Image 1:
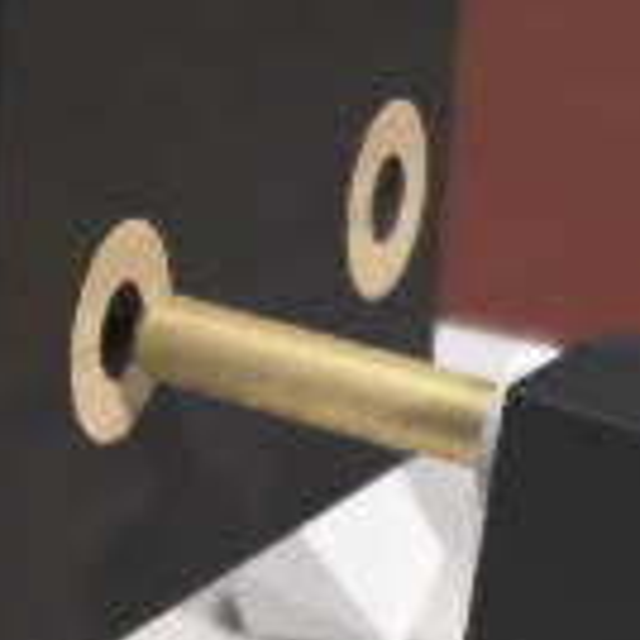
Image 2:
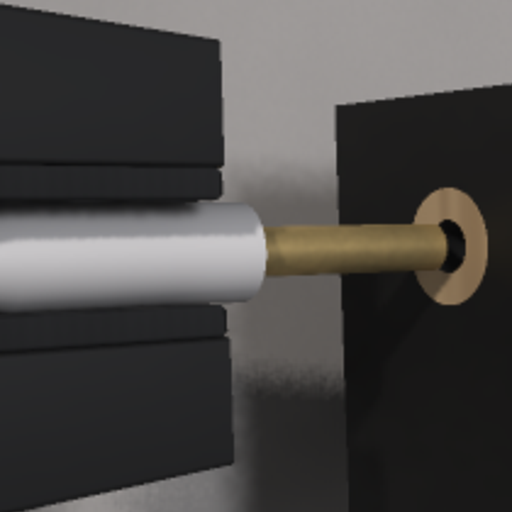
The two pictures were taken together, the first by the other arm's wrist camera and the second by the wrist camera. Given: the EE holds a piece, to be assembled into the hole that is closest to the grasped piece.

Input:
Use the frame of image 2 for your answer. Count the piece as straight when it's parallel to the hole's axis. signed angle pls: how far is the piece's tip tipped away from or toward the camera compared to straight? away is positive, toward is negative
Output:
-5°
